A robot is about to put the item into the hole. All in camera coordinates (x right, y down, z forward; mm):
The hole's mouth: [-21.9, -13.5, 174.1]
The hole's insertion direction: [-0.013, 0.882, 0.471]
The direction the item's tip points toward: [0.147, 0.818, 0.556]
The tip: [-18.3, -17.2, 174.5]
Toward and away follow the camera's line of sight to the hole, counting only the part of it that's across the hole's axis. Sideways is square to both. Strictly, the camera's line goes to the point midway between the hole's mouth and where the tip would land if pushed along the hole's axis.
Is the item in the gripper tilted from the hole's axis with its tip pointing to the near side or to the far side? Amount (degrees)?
Far side, 5°
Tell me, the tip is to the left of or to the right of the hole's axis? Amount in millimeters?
Right, 3.7 mm
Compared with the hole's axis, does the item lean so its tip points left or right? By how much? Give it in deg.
Right, 10°
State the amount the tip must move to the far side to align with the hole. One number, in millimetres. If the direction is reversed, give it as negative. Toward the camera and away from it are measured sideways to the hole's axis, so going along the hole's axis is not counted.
-1.7
